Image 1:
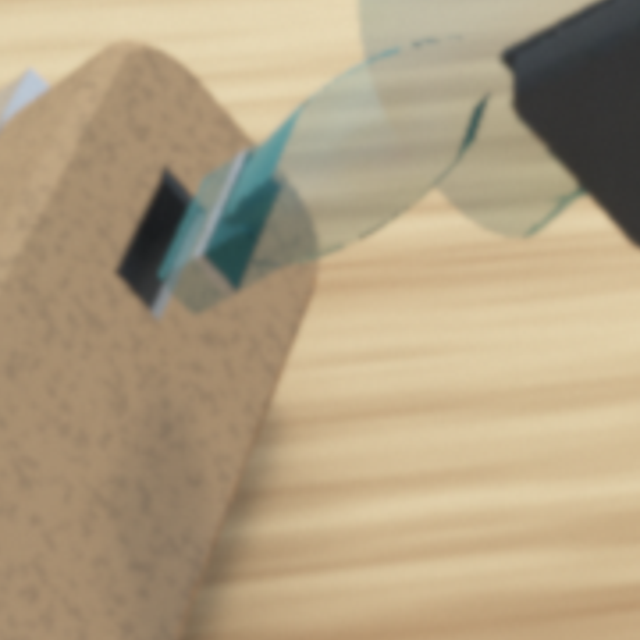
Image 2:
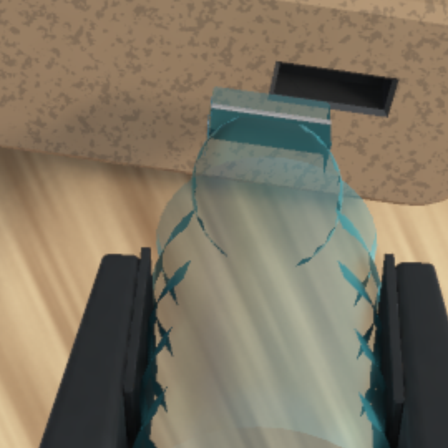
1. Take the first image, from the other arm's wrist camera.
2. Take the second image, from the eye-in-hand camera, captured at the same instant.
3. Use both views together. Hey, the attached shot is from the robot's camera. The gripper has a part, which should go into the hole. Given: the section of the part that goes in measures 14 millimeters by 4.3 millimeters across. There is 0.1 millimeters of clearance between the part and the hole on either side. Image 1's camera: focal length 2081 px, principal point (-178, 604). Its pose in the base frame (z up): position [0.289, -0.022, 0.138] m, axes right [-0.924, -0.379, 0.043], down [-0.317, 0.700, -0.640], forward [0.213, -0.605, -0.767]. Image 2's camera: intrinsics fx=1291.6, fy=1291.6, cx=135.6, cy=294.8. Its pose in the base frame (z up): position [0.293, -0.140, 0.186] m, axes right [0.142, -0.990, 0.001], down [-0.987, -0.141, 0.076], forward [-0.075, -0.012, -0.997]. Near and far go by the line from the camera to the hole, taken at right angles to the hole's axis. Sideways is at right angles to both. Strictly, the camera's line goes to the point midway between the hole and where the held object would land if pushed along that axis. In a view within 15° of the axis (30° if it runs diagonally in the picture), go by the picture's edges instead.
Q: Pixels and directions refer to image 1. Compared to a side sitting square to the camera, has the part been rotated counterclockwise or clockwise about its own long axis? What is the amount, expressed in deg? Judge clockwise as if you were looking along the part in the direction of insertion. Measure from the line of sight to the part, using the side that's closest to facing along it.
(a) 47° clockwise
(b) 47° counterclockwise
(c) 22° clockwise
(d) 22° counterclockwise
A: d
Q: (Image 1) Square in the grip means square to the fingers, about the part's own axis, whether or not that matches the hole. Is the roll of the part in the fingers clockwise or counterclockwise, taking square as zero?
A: Clockwise
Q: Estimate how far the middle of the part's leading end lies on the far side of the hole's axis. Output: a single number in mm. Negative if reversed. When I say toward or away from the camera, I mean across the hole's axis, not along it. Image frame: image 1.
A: -8.2
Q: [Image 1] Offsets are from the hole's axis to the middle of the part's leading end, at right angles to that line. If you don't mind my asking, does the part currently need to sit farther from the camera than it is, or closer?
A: farther
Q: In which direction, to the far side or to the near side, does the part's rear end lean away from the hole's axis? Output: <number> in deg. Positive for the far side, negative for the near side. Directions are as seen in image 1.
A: 0
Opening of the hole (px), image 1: (162, 241)
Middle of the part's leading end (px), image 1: (197, 245)
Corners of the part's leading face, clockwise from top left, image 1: (203, 179), (235, 214), (192, 314), (158, 278)
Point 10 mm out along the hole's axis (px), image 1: (250, 188)
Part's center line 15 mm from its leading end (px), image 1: (345, 159)
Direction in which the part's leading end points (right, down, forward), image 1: [-0.61, 0.31, 0.73]
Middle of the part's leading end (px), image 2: (268, 108)
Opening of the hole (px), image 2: (332, 89)
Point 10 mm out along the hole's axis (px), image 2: (334, 135)
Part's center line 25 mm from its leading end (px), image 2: (265, 241)
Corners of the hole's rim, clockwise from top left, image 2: (279, 66), (392, 82), (384, 112), (273, 96)
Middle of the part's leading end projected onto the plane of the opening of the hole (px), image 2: (269, 70)
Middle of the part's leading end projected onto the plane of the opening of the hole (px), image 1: (123, 289)
